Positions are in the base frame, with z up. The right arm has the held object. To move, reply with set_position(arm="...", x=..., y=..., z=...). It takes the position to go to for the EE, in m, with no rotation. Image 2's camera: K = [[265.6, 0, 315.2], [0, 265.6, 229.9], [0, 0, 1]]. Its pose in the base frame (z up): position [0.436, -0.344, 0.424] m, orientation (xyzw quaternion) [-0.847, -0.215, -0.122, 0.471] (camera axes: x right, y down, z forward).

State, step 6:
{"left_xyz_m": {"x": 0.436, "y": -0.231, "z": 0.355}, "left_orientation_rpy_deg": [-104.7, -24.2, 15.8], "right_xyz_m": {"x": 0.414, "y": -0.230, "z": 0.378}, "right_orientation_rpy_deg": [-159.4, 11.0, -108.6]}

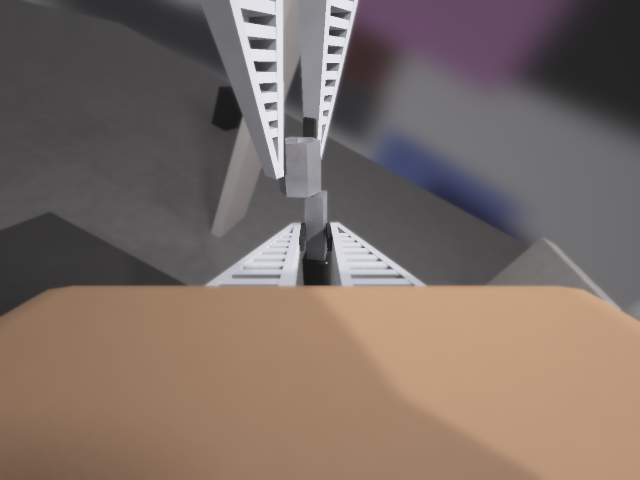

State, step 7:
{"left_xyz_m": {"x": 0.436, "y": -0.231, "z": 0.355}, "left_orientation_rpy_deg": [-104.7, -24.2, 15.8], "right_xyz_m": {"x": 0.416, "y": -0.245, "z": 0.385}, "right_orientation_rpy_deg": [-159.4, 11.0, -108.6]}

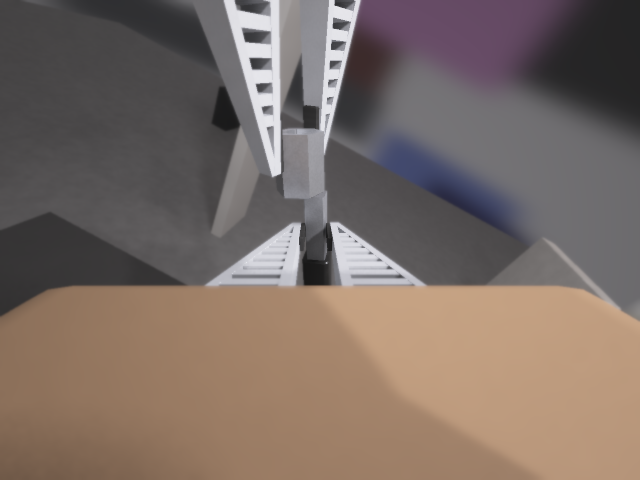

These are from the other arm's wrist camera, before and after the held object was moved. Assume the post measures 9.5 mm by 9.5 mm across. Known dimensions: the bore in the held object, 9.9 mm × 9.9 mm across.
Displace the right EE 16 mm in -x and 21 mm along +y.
set_position(arm="right", x=0.400, y=-0.224, z=0.385)
